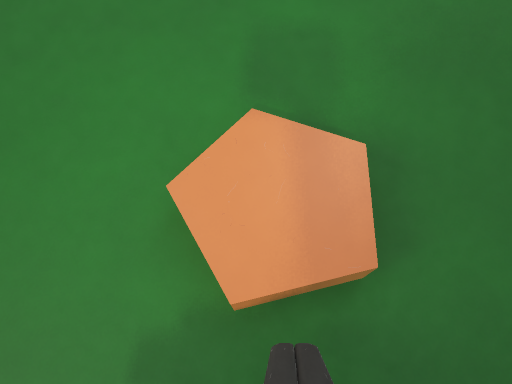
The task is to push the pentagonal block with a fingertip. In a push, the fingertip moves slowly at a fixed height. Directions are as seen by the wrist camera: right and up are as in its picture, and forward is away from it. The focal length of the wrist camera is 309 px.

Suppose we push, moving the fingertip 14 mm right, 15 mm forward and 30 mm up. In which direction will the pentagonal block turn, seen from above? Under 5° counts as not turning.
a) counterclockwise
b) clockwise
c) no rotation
a

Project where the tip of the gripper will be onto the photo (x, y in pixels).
(331, 237)

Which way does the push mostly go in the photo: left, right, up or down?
up

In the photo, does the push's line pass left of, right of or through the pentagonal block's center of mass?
Right of it
